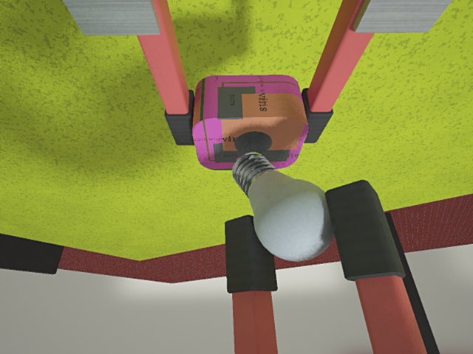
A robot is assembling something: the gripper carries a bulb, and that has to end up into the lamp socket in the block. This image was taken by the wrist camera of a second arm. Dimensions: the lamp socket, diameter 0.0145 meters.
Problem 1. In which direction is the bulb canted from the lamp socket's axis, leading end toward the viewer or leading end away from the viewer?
Away
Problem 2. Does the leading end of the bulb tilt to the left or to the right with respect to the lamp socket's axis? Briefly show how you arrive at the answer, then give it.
Leading end at [248, 167]
30 mm back along its center line: [296, 221]
If it were straight, that would be at [253, 249]
The difference has a component of 43.6 px to the right
At about 3.42 px/mm, that's 43.6 / 3.42 = 12.7 mm
Its rear end leans asin(12.7 / 30) = 25° that way, so its leading end points to the left
Answer: Left
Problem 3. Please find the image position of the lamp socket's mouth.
[253, 143]
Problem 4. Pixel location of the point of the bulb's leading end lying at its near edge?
[244, 153]
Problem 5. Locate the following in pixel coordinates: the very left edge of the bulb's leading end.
[231, 173]
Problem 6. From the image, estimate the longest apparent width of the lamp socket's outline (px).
38
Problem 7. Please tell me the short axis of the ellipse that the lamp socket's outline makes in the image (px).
23
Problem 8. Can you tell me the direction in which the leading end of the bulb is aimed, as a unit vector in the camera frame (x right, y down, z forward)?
[-0.42, -0.54, 0.73]
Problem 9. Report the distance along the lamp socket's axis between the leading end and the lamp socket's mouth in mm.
9.4 mm
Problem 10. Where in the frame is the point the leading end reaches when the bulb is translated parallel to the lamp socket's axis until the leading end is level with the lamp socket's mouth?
[246, 146]
